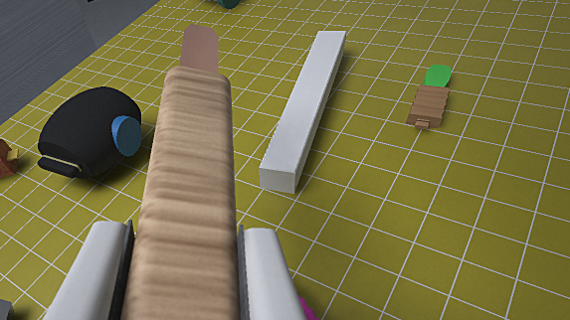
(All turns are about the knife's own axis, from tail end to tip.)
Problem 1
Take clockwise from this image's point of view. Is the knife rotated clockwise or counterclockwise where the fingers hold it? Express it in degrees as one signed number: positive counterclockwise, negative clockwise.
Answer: -7.4
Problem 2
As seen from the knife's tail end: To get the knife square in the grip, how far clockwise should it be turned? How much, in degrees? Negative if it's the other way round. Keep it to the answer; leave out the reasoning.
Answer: -7.4
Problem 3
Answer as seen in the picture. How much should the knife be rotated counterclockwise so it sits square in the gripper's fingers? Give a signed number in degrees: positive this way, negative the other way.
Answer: 7.4
